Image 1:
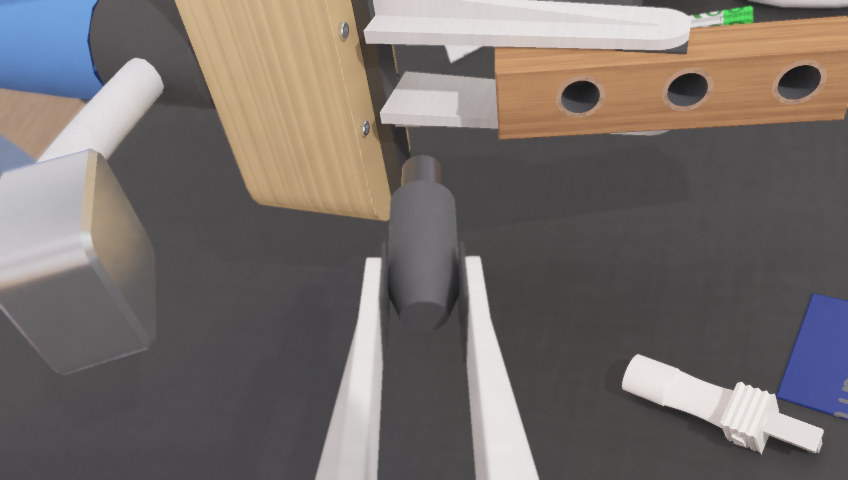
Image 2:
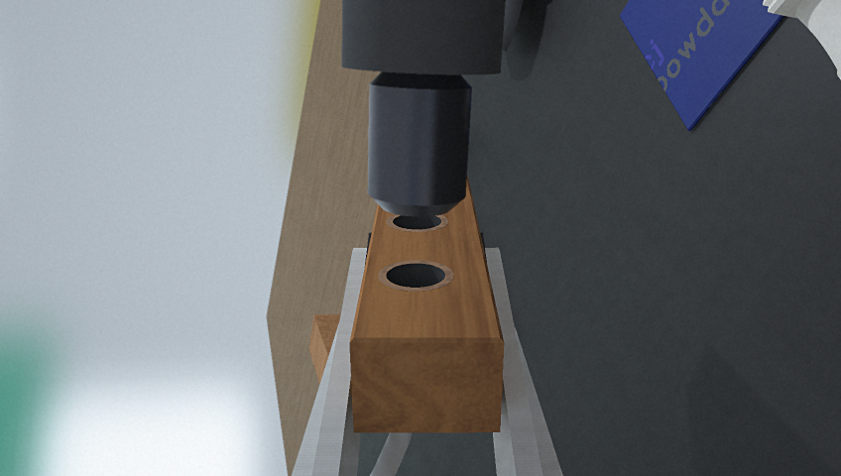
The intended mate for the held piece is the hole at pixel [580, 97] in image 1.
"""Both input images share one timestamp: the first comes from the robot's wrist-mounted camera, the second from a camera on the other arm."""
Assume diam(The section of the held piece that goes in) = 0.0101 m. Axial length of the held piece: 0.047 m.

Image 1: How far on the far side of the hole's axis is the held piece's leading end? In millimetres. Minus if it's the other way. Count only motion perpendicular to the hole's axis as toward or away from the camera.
+2
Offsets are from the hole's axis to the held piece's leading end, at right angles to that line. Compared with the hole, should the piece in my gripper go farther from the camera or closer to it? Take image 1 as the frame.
It should go closer to the camera.
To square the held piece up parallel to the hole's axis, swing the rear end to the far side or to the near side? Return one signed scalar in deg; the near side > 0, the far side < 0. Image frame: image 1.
+2.3
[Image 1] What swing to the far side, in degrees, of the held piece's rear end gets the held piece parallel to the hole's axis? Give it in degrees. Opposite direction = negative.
-2.3
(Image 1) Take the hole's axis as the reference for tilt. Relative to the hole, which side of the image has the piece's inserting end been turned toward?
Left
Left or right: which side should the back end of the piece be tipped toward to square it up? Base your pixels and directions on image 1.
Left
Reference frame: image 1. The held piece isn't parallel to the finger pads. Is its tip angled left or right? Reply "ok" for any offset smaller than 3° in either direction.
ok
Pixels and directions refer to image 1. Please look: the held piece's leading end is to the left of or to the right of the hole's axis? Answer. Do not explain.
left
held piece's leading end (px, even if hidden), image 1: [421, 167]
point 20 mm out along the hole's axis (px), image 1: [587, 140]
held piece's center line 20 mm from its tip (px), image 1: [422, 222]
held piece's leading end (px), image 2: [416, 208]
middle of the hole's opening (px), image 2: [415, 275]
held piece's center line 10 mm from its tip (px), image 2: [419, 110]
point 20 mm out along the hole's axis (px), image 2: [414, 163]
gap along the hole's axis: 26 mm
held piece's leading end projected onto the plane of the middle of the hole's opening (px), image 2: [417, 419]
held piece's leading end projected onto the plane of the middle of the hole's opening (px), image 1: [428, 109]
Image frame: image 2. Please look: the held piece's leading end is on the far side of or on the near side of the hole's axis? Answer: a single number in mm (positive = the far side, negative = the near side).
-41
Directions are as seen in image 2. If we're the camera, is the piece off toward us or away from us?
toward us
